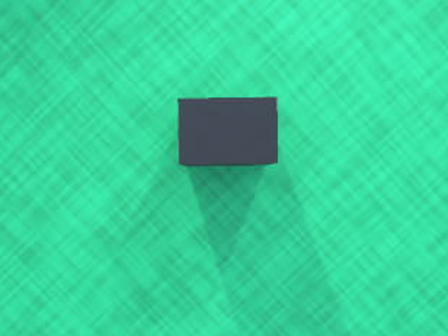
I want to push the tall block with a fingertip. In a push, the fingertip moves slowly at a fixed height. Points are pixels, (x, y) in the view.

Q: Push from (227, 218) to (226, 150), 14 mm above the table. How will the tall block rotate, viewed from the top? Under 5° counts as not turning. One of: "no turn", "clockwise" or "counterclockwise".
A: no turn
